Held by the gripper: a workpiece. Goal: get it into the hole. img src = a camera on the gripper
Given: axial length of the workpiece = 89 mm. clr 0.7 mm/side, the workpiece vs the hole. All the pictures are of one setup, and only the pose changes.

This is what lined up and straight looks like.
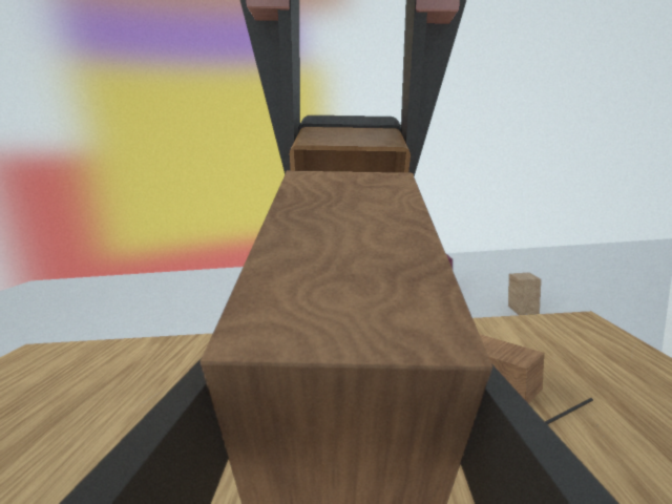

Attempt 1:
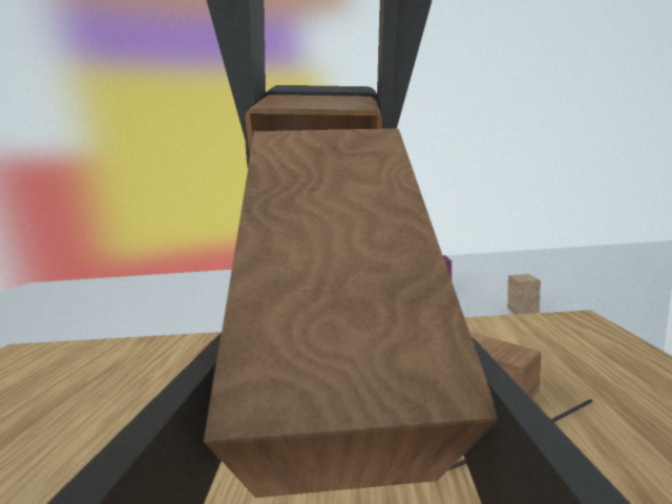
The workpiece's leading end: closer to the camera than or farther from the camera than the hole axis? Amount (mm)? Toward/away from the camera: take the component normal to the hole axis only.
closer, 2.7 mm

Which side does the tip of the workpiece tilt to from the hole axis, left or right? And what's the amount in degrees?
left, 9°

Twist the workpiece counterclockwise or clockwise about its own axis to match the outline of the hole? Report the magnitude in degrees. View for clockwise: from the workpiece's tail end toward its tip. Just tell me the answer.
0°

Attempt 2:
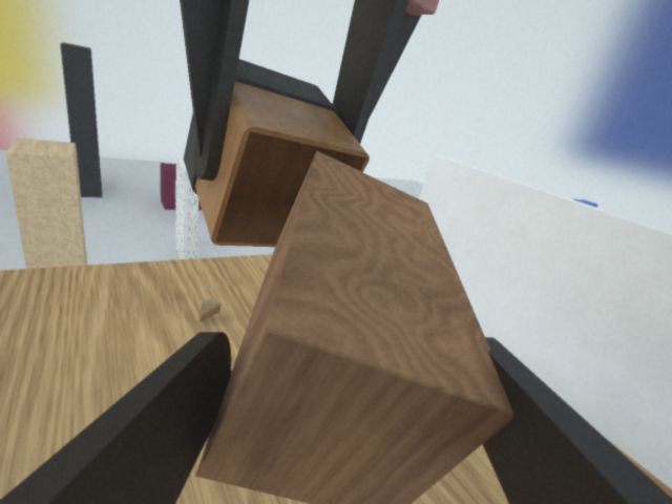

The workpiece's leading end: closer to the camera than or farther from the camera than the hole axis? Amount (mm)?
farther, 14.6 mm

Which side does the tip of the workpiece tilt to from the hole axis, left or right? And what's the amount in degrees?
right, 16°

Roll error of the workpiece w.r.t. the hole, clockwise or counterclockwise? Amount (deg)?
clockwise, 1°

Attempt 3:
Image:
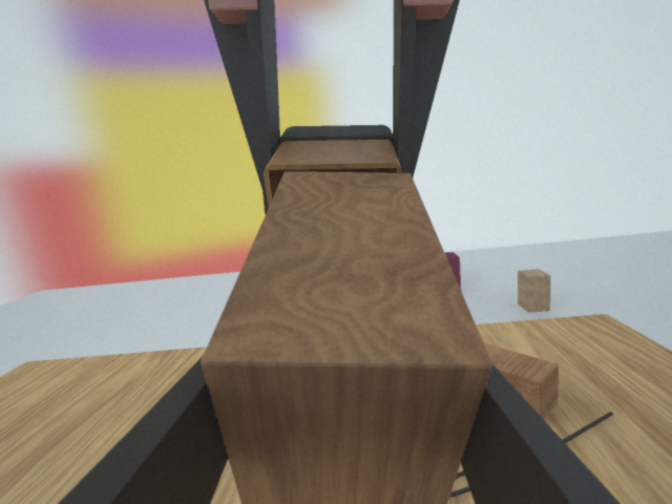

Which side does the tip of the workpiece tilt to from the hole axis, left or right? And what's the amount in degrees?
0°

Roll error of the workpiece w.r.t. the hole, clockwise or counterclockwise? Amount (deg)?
clockwise, 2°

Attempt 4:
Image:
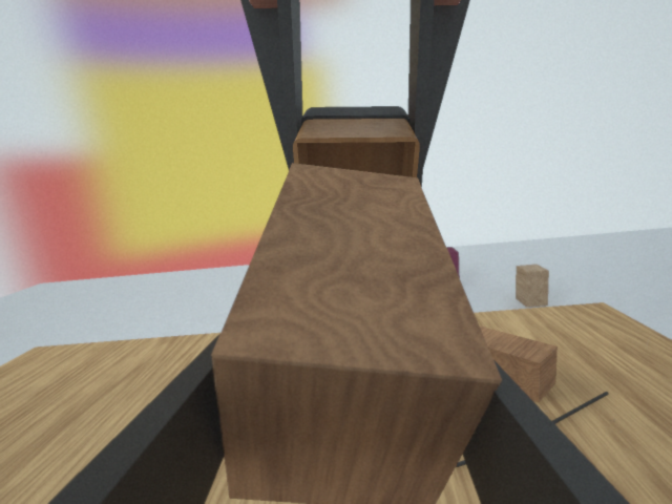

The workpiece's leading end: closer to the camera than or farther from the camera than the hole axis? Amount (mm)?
farther, 3.7 mm

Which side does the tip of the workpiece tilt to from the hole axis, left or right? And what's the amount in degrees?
0°

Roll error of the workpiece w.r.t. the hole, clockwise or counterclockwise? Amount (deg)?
clockwise, 7°
